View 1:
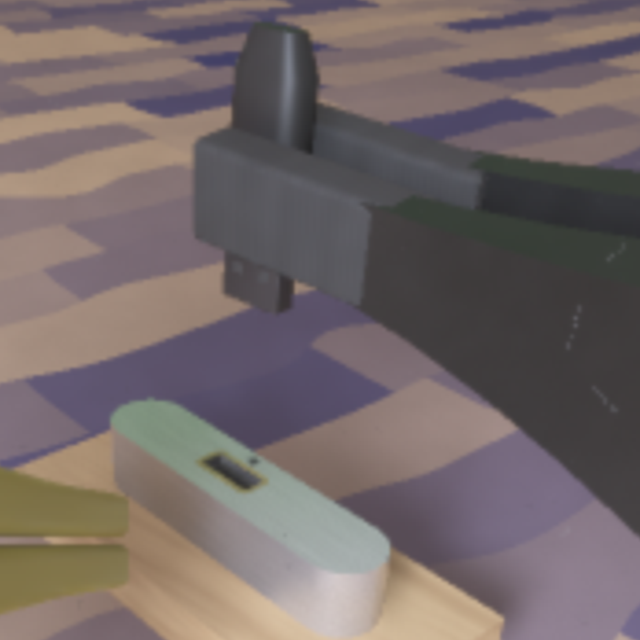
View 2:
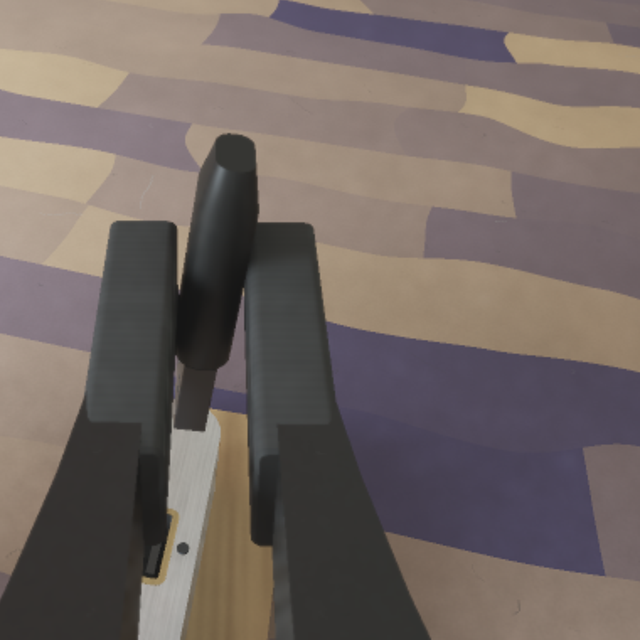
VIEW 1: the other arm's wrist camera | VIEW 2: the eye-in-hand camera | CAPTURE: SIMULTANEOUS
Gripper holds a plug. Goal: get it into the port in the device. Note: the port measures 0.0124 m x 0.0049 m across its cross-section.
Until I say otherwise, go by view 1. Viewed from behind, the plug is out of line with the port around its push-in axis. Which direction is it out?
Counterclockwise
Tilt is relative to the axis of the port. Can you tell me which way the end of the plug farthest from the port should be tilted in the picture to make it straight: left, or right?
Left
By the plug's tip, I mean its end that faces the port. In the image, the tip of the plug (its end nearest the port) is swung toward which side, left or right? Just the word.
left
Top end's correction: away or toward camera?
toward
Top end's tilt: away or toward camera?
away
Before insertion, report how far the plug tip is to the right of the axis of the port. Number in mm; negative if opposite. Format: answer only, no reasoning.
3
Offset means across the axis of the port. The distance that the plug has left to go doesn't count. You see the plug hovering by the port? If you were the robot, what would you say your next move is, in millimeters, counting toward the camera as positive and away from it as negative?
+3 mm
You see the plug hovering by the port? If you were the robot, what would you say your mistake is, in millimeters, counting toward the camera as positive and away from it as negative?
-3 mm
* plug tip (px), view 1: [256, 302]
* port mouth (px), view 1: [232, 471]
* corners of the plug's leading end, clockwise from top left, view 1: [221, 294], [237, 288], [292, 309], [276, 316]
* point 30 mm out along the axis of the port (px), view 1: [235, 322]
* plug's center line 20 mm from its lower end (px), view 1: [267, 181]
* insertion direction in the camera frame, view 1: [-0.04, 0.80, 0.60]
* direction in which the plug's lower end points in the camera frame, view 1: [-0.09, 0.82, 0.56]
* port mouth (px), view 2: [150, 543]
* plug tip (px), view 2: [190, 400]
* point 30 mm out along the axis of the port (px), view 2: [160, 406]
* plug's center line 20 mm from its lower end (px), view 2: [210, 292]
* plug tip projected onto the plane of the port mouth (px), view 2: [176, 550]
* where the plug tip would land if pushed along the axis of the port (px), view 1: [250, 464]
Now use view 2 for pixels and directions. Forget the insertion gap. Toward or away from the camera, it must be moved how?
Away from the camera
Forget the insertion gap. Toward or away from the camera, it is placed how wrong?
Too much toward the camera
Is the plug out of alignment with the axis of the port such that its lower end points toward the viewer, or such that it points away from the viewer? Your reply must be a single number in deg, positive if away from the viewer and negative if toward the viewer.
1
